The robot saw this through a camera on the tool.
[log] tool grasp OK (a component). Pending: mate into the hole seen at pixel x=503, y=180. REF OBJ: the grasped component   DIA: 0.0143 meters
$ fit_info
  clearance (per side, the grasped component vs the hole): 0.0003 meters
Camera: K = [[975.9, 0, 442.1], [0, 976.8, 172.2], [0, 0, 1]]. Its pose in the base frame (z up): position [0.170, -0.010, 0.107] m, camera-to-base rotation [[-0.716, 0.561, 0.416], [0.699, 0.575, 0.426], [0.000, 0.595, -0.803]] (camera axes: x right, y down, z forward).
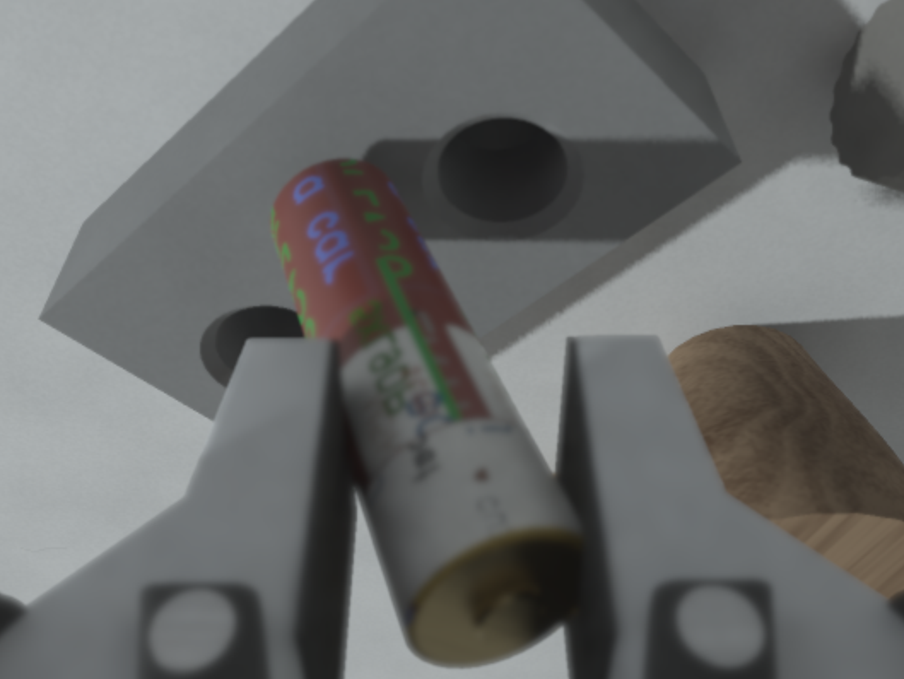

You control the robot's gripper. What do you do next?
Swing the component's rear end 19° to the left and 5° further from the camera, pivoting on its tip. Move the component 18.6 mm to the right and 1.9 mm nearer to the camera. Then slide it straight in.

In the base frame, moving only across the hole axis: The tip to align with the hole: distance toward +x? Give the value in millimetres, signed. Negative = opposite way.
-14.1

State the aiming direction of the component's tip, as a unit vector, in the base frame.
[0.28, -0.17, -0.94]

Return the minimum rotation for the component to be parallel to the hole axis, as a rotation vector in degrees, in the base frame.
[10, 17, 0]

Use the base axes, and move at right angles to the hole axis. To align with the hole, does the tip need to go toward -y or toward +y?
+y
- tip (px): (334, 213)
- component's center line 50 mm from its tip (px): (504, 604)
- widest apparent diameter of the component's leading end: 131 px
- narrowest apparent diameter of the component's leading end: 105 px
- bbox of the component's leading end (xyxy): [269, 156, 396, 266]
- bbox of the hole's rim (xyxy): [437, 125, 569, 230]
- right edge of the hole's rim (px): (568, 182)
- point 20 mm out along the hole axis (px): (513, 305)
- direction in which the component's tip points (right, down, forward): [-0.32, -0.50, 0.80]
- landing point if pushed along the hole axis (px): (338, 188)
